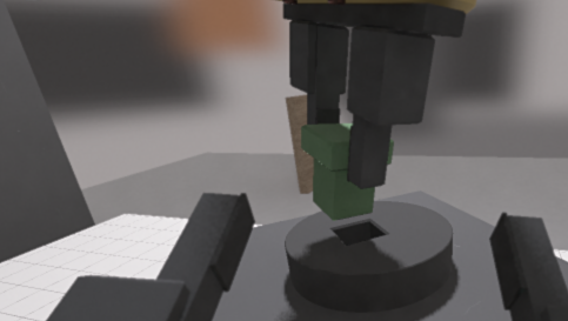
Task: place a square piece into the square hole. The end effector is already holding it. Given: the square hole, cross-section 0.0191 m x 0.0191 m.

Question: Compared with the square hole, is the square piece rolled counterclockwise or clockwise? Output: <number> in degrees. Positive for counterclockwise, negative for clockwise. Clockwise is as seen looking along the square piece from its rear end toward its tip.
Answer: 8
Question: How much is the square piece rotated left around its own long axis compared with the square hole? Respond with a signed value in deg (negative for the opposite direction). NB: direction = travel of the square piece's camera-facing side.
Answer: -8
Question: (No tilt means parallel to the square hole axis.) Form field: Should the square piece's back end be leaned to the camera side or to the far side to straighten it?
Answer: The back end should be leaned 6° to the far side.
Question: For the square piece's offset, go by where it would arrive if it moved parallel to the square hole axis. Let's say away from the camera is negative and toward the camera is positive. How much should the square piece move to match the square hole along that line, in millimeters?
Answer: -2.1 mm
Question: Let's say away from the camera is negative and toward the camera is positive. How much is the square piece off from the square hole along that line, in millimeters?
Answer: +2.1 mm
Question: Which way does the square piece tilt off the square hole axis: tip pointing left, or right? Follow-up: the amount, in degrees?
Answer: 9 degrees left
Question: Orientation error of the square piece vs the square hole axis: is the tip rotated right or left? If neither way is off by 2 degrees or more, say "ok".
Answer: left
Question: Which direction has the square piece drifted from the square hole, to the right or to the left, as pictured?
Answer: It has drifted to the left.
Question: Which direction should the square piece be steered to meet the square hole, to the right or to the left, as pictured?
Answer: It should be steered to the right.
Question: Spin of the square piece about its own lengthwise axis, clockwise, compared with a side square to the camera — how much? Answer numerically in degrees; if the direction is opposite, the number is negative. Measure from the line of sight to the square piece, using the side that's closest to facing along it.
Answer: -30
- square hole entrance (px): [358, 231]
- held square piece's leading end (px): [342, 208]
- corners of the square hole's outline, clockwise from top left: [331, 228], [369, 219], [387, 233], [346, 244]
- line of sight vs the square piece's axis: 64 degrees
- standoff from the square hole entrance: 12.5 mm
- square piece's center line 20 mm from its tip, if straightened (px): [337, 162]
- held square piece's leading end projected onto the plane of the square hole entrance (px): [344, 234]
